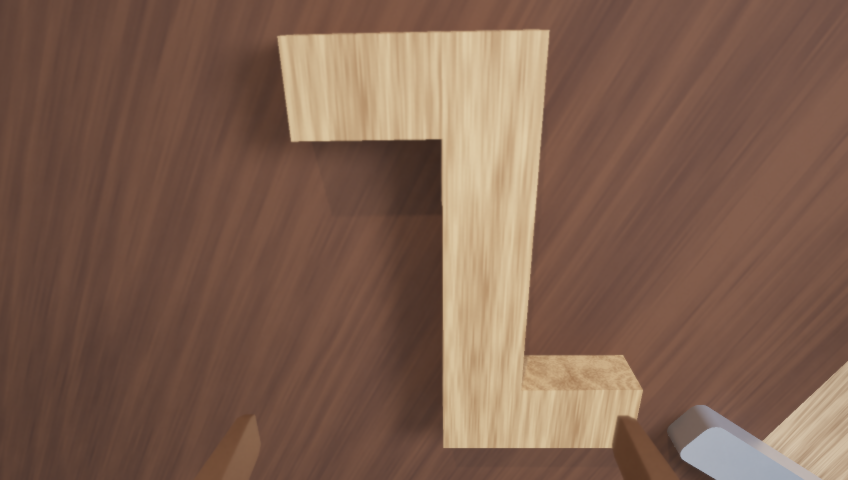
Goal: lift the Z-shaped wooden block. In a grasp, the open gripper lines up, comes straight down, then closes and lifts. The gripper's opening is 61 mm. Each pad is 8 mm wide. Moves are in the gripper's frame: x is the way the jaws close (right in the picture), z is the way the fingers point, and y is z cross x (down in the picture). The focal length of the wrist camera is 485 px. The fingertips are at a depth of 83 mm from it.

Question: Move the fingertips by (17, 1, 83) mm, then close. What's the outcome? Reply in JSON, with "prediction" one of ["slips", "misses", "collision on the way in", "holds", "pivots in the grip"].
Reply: {"prediction": "holds"}
